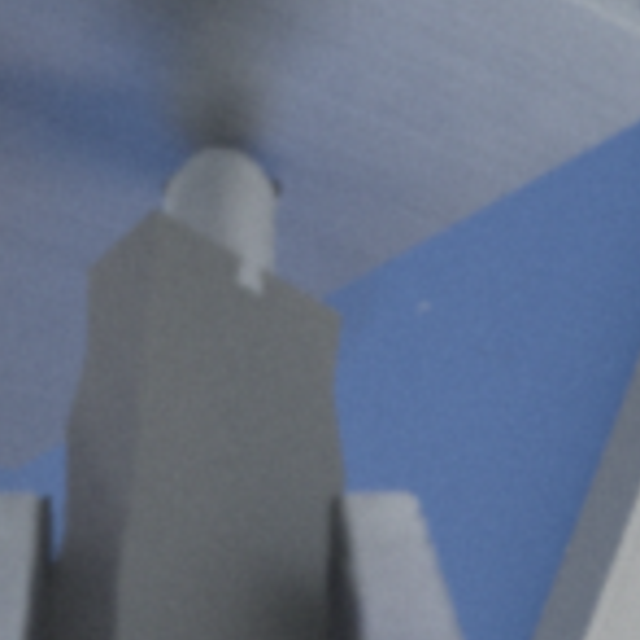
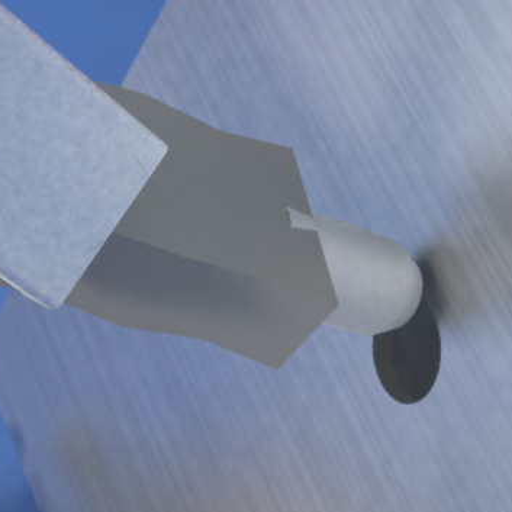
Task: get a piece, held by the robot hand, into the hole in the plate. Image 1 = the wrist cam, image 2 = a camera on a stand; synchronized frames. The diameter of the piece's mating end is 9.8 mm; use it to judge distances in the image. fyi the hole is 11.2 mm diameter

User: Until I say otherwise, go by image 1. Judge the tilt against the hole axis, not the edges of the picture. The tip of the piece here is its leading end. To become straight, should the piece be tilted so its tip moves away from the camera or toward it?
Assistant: It should be tilted so its tip moves toward the camera.

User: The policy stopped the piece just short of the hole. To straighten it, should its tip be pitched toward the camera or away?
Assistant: Its tip should be pitched toward the camera.

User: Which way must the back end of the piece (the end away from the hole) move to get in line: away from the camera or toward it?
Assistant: Away from the camera

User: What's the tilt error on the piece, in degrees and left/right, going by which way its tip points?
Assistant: 2.9° right

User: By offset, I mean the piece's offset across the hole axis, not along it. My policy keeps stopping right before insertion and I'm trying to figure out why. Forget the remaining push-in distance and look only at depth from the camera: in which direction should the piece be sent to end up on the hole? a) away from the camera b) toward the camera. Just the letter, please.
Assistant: a

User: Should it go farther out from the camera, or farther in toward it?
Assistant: Farther out from the camera, 5.5 mm.
